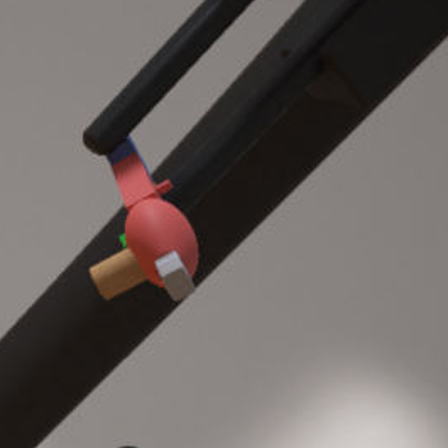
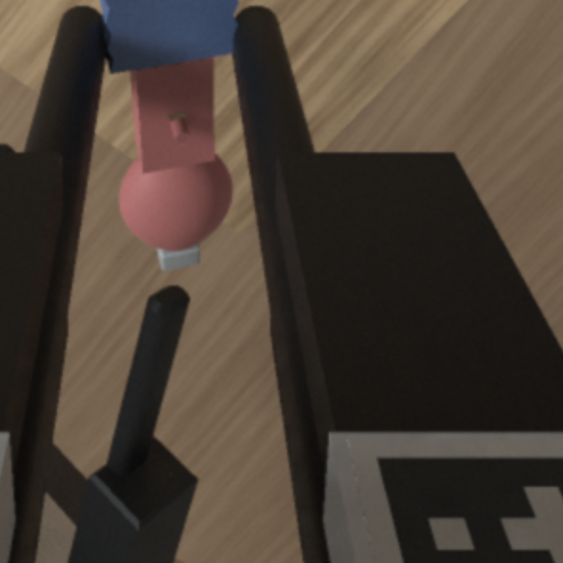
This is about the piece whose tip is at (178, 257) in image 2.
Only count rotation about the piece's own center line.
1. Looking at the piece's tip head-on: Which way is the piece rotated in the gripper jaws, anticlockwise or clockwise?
Clockwise

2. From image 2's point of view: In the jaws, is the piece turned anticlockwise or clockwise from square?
Anticlockwise
